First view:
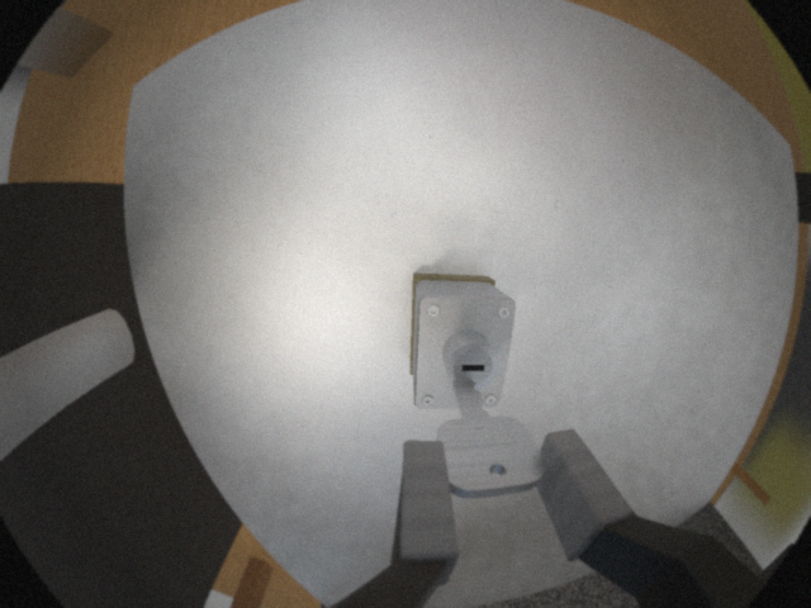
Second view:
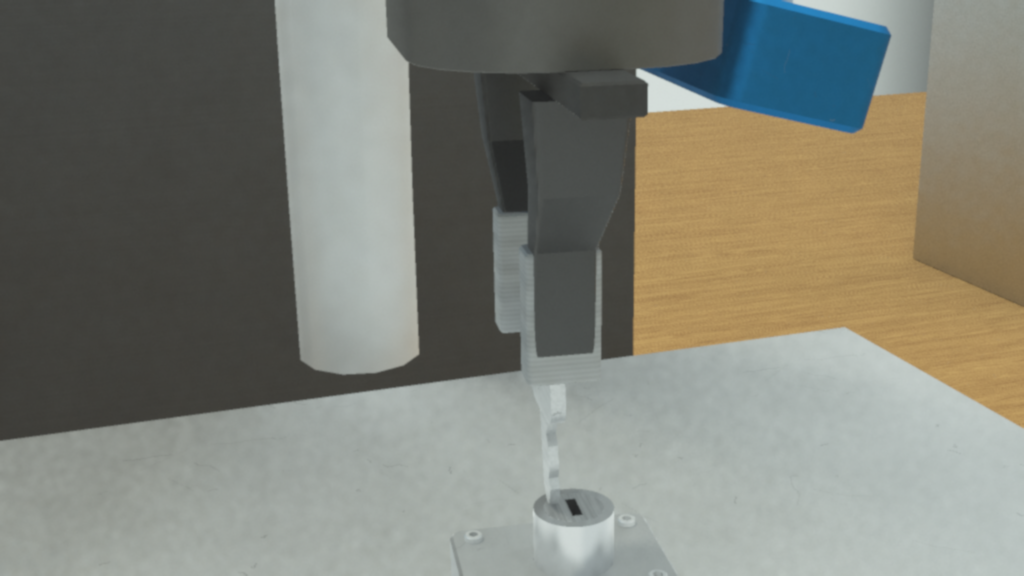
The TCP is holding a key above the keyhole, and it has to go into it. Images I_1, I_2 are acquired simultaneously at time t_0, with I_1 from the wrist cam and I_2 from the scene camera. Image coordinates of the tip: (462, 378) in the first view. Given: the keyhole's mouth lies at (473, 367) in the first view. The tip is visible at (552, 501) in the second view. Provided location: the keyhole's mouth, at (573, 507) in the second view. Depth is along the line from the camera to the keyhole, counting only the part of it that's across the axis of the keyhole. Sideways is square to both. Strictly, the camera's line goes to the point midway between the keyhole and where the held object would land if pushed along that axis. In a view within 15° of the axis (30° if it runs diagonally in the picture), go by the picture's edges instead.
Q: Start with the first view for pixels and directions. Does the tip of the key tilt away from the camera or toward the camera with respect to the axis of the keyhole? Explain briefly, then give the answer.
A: Tip at (462, 378)
30 mm back along its center line: (483, 437)
If it were straight, that would be at (481, 434)
The difference has a component of 3.9 px away from the camera
At about 2.68 px/mm, that's 3.9 / 2.68 = 1.5 mm
Its tail end leans asin(1.5 / 30) = 3° that way, so its tip points toward the camera
So: Toward
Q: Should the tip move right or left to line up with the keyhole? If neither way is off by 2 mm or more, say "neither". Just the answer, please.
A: Right
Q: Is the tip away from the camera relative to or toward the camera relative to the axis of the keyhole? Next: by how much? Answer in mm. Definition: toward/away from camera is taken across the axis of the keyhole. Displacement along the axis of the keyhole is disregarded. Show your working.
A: The first view: tip at (462, 378), keyhole at (473, 367)
The second view: tip at (552, 501), keyhole at (573, 507)
Let g be the gap along the axis, d the offset away from the first view's camera, and s the offset to the right in the first view
s ≈ -4.9 mm
In the first view it looks 1.9 mm out along the axis: 0.5 g + 0.86 d + 0.04 s = 1.9
In the second view it looks 1.3 mm out along the axis: 0.88 g - 0.29 d - 0.37 s = 1.3
Solving: g = 0.2 mm, d = 2.3 mm
So: Away, 2.3 mm
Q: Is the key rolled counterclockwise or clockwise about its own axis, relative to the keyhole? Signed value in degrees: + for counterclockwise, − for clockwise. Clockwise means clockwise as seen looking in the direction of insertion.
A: 0
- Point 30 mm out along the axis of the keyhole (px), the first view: (496, 420)
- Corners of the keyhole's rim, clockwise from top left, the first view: (462, 364), (485, 364), (484, 370), (461, 371)
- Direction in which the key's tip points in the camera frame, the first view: [-0.02, -0.29, 0.96]
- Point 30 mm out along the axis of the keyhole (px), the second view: (573, 386)
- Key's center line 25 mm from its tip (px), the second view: (547, 403)
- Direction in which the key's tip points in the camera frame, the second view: [0.06, 0.94, 0.33]
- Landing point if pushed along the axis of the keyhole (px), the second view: (552, 502)
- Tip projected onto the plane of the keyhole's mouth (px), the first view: (462, 378)
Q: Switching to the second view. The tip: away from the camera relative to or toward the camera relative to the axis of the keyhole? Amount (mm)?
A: Away, 2.5 mm
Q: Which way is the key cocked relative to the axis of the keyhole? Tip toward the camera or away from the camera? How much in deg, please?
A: Away, 2°
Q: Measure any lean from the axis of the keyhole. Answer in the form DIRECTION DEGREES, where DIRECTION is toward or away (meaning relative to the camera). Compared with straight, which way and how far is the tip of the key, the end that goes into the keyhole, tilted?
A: away 2
